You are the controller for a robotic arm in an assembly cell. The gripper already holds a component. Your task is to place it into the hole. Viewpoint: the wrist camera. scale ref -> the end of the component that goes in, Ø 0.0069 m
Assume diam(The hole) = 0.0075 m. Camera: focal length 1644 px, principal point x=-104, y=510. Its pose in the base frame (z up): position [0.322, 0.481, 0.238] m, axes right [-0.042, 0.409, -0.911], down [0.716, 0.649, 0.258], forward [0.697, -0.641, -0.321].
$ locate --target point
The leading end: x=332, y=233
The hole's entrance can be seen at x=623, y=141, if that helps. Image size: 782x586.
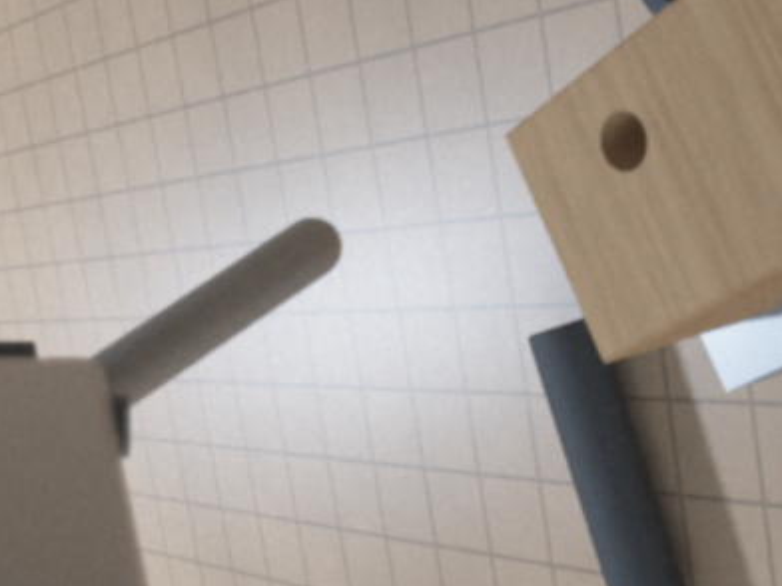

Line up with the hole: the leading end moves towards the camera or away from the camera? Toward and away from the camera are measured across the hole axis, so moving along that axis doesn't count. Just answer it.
Away

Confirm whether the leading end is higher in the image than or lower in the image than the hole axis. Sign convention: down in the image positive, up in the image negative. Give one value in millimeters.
2.4

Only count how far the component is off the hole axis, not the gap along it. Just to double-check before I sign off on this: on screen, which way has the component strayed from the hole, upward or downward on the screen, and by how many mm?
Downward, 2.4 mm

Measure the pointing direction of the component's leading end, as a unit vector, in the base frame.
[-0.20, -0.21, -0.96]

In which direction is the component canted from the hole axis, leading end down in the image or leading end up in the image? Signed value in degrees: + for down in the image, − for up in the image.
-17

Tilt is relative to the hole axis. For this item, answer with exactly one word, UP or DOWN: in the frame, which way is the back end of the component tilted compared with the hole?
DOWN

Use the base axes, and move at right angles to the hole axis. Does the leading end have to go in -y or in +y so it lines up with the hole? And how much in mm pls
-y, 2.4 mm

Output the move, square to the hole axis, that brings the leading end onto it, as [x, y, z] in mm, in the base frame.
[-1.1, -2.4, 0.0]

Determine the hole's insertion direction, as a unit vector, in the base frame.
[0.00, 0.00, -1.00]
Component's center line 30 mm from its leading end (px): x=132, y=367
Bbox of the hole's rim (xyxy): [600, 110, 647, 172]
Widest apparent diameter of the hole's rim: 62 px
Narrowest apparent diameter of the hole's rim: 47 px
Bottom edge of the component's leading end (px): x=338, y=246
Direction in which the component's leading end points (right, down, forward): [0.79, -0.53, 0.30]
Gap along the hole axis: 44.3 mm
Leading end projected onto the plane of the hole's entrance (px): x=634, y=159
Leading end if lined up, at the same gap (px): x=322, y=214
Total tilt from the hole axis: 17 degrees
